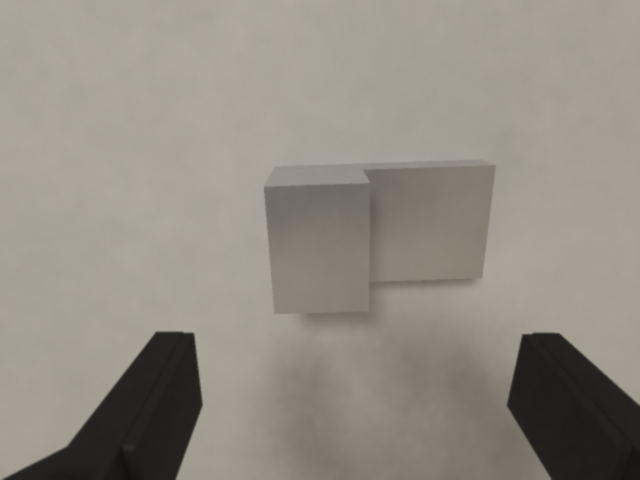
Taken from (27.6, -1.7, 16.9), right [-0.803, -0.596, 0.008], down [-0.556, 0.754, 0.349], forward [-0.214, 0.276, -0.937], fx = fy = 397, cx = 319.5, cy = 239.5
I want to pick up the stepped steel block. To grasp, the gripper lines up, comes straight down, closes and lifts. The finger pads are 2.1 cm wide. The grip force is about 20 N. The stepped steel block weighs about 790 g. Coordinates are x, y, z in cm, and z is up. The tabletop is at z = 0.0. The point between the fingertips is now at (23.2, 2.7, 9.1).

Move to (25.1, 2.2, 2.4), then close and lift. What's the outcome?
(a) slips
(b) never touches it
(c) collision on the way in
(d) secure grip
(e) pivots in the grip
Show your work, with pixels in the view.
Open fingertips: (212, 220) and (408, 221)
Their height above the table: 2.4 cm
Way in: clear.
The fingers overlap it by 1.5 cm from their tips.
Width at the pads: 3.5 cm
Once gripped, the pads press on it head-on.
Weight: about 790 g
Center of mass: (356, 229), 1.7 cm horizontally from the middle of where it's gripped
The pads can hold that.
Answer: d

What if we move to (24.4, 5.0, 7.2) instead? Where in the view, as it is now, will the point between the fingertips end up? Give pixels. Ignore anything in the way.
(270, 360)

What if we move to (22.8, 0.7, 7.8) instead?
(412, 290)
